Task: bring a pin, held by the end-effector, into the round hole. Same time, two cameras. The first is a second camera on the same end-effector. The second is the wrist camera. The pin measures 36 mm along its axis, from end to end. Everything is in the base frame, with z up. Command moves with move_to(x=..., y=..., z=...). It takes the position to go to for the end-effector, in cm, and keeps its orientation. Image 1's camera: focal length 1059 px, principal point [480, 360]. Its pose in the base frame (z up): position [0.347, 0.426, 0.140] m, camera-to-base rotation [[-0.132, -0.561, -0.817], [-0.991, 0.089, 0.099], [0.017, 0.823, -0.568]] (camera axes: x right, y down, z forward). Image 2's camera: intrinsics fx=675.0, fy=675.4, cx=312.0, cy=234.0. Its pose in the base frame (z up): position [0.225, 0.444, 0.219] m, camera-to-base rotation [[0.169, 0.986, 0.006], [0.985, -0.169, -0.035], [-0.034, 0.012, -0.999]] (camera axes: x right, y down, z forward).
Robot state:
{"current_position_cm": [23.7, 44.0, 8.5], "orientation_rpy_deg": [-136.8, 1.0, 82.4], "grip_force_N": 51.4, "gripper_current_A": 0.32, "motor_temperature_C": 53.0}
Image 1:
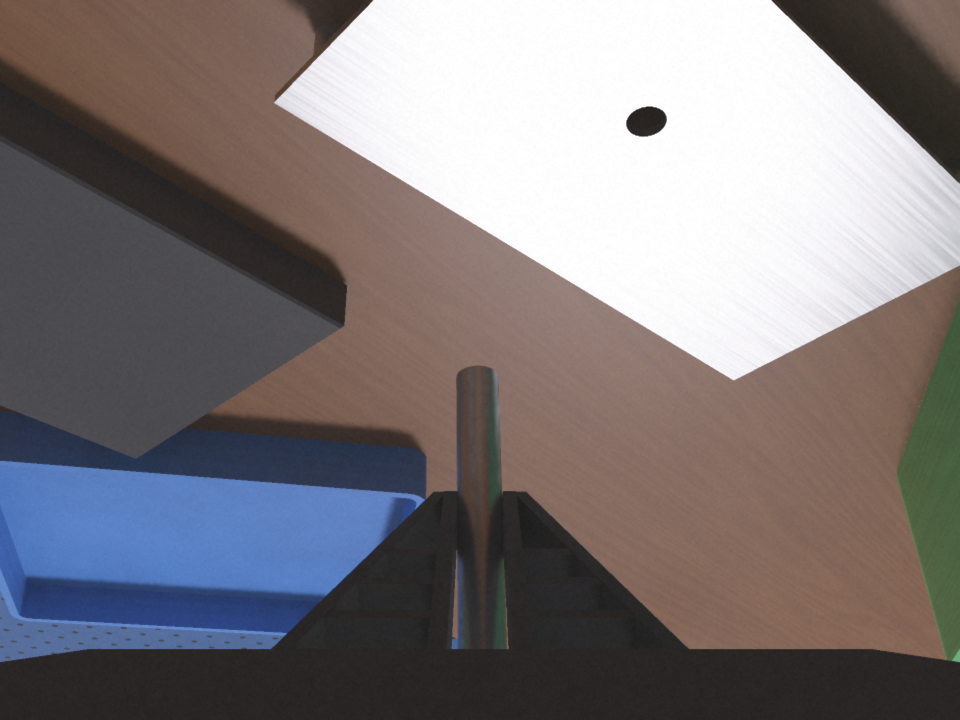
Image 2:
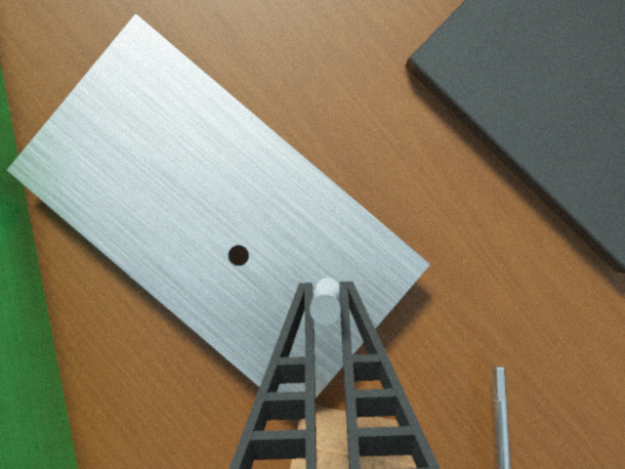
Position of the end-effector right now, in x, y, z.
[23.7, 44.0, 8.5]
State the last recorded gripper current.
0.32 A
